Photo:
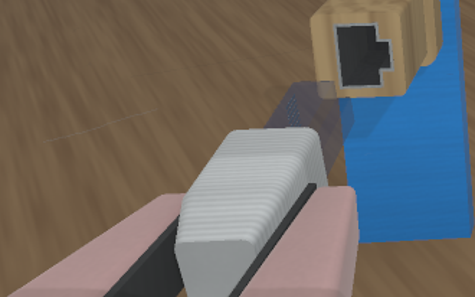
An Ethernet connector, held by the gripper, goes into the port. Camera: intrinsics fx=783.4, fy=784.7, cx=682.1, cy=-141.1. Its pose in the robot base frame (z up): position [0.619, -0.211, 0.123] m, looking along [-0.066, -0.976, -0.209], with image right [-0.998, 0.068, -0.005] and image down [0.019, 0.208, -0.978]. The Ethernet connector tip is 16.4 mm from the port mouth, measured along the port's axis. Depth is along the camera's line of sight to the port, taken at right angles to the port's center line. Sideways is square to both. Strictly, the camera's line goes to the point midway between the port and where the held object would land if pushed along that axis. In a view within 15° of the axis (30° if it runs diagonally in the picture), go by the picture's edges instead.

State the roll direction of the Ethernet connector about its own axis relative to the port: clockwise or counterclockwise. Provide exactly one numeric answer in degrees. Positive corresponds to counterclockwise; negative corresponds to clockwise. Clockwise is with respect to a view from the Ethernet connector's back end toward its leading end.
0
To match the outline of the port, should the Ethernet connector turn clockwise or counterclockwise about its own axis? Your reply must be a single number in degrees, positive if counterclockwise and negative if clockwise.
0
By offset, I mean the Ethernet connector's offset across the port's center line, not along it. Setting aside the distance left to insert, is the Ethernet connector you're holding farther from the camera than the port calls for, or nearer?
Farther
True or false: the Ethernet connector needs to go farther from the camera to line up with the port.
False
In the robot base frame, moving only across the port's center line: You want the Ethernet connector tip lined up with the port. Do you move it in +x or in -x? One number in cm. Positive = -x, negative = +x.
0.12
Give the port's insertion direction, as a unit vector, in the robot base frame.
[0.00, -1.00, 0.00]
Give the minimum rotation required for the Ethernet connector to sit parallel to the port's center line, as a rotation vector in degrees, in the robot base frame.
[8, 0, 0]
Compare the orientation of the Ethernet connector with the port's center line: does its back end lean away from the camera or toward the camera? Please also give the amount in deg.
7° away
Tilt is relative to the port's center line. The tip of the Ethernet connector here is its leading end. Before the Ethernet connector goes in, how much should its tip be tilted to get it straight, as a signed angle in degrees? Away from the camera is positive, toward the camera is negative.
+7°
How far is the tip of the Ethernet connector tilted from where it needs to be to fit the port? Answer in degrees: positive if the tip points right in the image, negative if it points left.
-5°
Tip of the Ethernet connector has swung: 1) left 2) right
1
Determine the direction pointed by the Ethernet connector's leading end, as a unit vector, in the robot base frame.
[0.00, -0.99, 0.14]
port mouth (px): (358, 56)
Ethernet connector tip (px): (319, 109)
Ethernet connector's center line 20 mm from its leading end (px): (268, 198)
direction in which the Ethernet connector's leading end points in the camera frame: [-0.07, -0.35, 0.94]
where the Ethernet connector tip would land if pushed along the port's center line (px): (353, 64)
